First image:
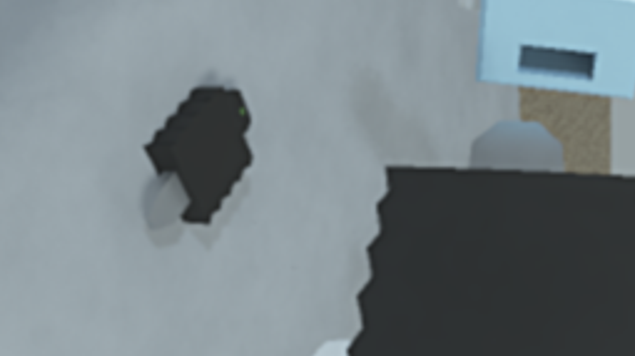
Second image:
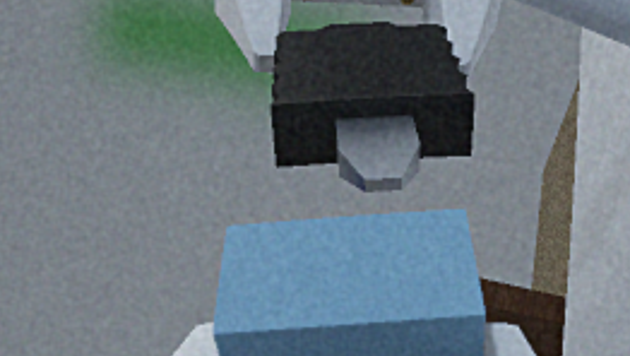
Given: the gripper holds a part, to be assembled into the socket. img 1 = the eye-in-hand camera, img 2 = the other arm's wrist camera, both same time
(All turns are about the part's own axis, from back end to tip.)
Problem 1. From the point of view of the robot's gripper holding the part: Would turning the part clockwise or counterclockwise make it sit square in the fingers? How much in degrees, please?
Counterclockwise, 5°
